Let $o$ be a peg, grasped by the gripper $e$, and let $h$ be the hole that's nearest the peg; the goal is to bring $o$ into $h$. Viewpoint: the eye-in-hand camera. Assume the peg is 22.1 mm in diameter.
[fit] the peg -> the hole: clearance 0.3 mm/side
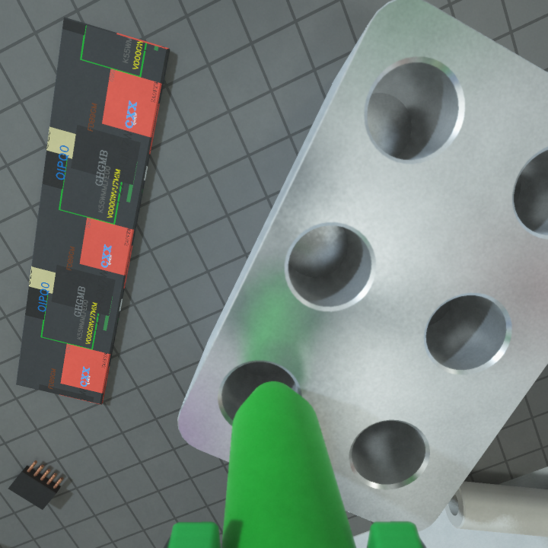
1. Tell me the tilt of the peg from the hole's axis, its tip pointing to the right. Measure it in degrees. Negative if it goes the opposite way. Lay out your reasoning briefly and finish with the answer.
Tip at (272, 402)
30 mm back along its center line: (280, 475)
If it were straight, that would be at (272, 481)
The difference has a component of 7.4 px to the right
At about 4.72 px/mm, that's 7.4 / 4.72 = 1.6 mm
Its tail end leans asin(1.6 / 30) = 3° that way, so its tip points to the left
Final answer: -3

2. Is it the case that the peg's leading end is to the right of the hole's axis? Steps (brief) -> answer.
Tip at (272, 402), hole at (259, 399)
Gap along the axis ≈ 2.1 mm
Pushed straight in, it lands at (272, 398)
Its miss has a component of 12.9 px to the right
Scale that way ≈ 3.42 px/mm
Offset = 12.9 / 3.42 = 3.8 mm
Final answer: yes

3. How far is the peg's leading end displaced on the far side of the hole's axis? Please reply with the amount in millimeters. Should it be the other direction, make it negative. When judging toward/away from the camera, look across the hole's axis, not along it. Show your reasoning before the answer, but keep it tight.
Tip at (272, 402), hole at (259, 399)
Gap along the axis ≈ 2.1 mm
Pushed straight in, it lands at (272, 398)
Its miss has a component of 0.6 px nearer to the camera
Scale that way ≈ 3.07 px/mm
Offset = 0.6 / 3.07 = 0.2 mm
Final answer: -0.2

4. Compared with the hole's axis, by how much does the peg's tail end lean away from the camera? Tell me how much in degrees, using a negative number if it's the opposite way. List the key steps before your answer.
If it were straight, the peg would be seen about 32° from end-on
It's seen about 29° from end-on
Its tail end leans 32 - 29 = 3° nearer to the camera, so its tip points further from the camera
Final answer: -3
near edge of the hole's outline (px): (260, 363)
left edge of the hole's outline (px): (221, 397)
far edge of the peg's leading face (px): (272, 423)
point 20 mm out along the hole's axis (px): (257, 444)
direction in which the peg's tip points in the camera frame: [-0.06, -0.19, 0.98]
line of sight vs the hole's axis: 31 degrees
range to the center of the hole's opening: 12.0 cm
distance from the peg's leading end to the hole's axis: 3.8 mm
